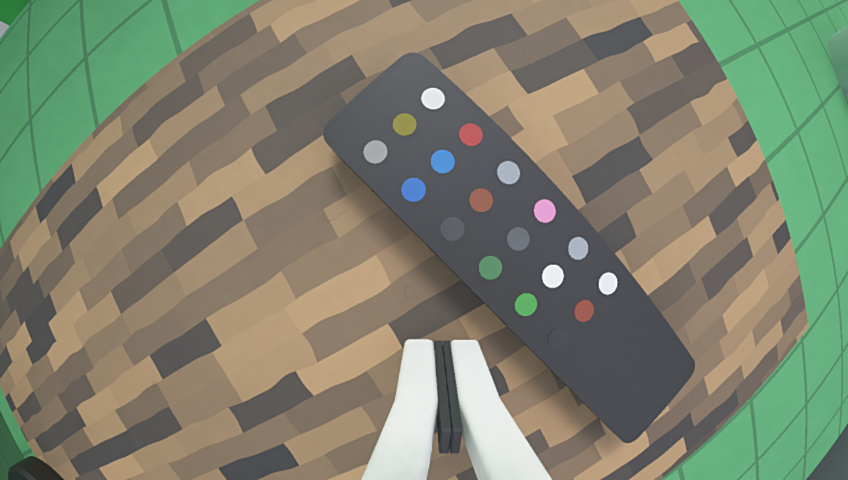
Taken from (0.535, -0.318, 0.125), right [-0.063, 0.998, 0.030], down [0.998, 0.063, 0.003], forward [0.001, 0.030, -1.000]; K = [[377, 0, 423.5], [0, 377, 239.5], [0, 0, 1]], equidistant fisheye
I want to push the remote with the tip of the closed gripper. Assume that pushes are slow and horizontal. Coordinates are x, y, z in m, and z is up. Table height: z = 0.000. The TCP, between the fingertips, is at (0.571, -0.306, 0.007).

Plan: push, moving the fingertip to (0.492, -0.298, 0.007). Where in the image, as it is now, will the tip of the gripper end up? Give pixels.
(481, 113)

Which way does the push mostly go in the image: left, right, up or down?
up

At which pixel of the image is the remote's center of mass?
(535, 265)

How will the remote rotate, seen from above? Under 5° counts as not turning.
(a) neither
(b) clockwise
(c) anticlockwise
b
